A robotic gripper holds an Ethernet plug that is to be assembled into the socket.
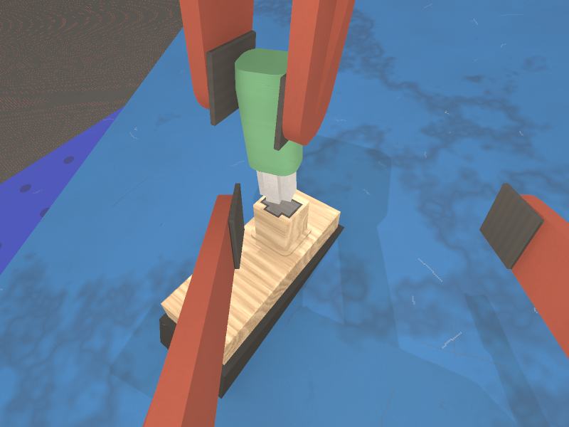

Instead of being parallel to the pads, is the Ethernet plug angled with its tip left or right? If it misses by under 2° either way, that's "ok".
Right

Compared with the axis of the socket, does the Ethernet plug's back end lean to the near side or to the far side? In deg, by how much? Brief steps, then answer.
Tip at [278, 192]
30 mm back along its center line: [272, 122]
If it were straight, that would be at [277, 118]
The difference has a component of 3.2 px to the near side
At about 1.89 px/mm, that's 3.2 / 1.89 = 1.7 mm
Its back end leans asin(1.7 / 30) = 3° that way, so its tip points to the far side
Final answer: 3° to the near side

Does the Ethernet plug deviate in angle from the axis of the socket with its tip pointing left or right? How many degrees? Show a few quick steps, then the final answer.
Tip at [278, 192]
30 mm back along its center line: [272, 122]
If it were straight, that would be at [277, 118]
The difference has a component of 5.4 px left
At about 3.43 px/mm, that's 5.4 / 3.43 = 1.6 mm
Its back end leans asin(1.6 / 30) = 3° that way, so its tip points right
Final answer: 3° right

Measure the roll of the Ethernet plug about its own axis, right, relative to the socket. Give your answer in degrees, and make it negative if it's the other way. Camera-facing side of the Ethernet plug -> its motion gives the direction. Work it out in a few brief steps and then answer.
Across its tip, its midline runs from [263, 188] to [293, 195]
Matched to the socket, that would run from [265, 185] to [291, 198]
So it's rolled about 16° right
Final answer: +16
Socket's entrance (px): [281, 203]
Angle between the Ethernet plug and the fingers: 10°

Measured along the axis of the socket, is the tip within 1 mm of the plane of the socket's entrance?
No
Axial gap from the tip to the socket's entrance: 7.3 mm
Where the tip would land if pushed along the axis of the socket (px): [278, 206]
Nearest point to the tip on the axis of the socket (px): [281, 189]
